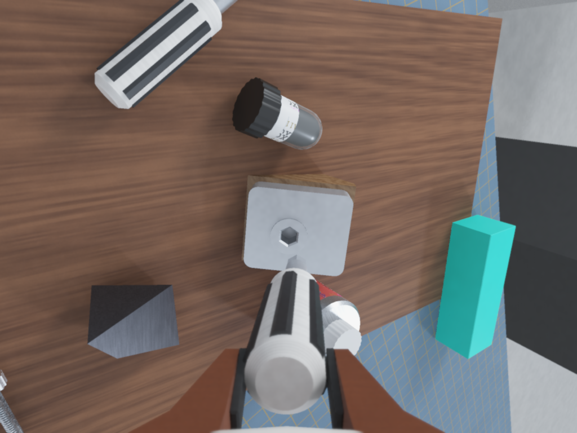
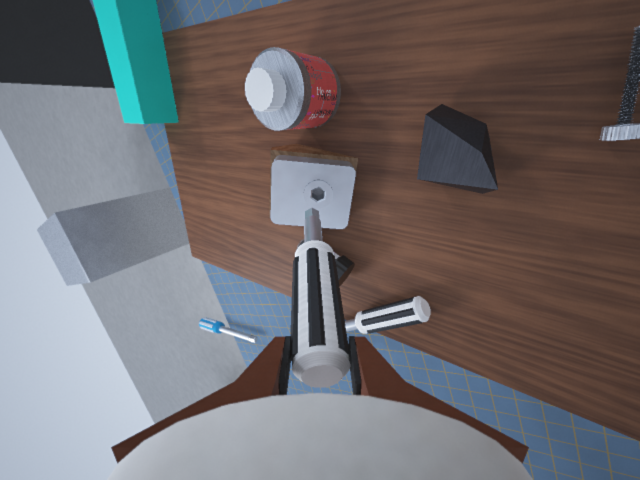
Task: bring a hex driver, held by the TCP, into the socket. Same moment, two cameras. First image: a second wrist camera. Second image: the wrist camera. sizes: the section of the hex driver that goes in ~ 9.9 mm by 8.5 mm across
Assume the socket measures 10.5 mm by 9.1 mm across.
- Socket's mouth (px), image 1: (288, 236)
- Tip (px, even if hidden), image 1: (296, 264)
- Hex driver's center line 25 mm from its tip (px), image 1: (295, 279)
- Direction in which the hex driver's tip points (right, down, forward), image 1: [0.05, -0.15, 0.99]
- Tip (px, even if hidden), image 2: (311, 214)
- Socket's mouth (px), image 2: (318, 194)
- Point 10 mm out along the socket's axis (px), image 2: (318, 199)
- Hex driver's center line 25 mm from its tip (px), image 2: (313, 237)
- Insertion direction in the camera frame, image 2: [-0.03, -0.47, 0.88]
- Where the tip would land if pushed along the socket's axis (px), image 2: (311, 193)
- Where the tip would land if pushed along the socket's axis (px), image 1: (296, 238)
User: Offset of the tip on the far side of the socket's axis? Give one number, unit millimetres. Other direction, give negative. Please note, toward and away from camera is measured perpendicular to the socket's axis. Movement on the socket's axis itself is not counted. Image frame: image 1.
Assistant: 1
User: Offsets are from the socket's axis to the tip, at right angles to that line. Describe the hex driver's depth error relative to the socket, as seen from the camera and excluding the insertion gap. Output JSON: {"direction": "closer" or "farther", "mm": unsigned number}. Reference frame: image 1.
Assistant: {"direction": "farther", "mm": 1}
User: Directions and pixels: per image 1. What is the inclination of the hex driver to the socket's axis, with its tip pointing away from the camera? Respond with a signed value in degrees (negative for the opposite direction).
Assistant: 7.0
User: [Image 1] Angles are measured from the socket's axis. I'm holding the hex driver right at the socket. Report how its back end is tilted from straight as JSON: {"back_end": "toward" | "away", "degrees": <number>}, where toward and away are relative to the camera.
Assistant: {"back_end": "toward", "degrees": 7.0}
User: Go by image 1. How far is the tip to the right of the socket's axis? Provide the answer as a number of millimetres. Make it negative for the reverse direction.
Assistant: 5
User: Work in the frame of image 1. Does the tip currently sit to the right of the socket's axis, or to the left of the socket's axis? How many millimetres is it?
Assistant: Right, 5 mm
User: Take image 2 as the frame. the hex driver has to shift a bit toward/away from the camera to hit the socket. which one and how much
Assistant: away, 1 mm
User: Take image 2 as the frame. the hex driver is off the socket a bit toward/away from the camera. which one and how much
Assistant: toward, 1 mm
